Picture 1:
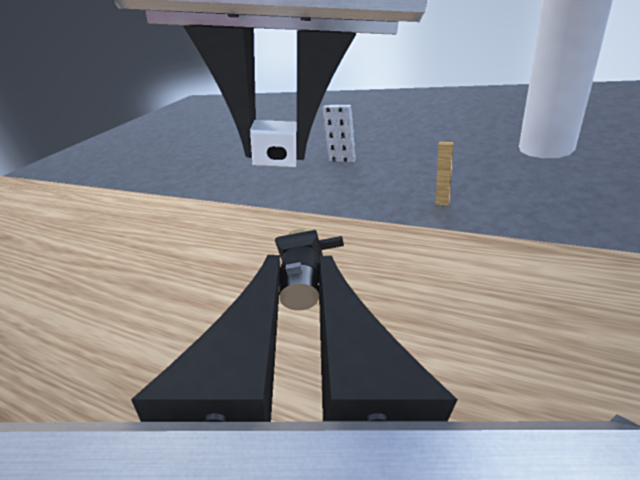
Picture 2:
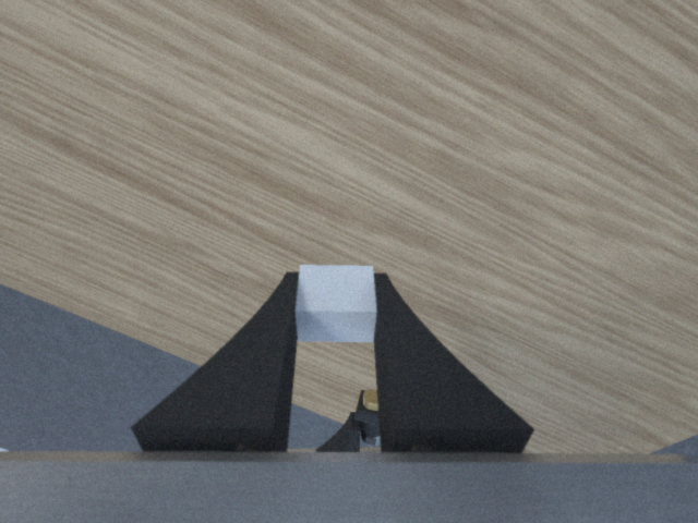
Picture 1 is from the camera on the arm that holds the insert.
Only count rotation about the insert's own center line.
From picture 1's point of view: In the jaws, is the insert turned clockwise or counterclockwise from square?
Counterclockwise
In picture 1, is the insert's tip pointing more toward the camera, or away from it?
Away
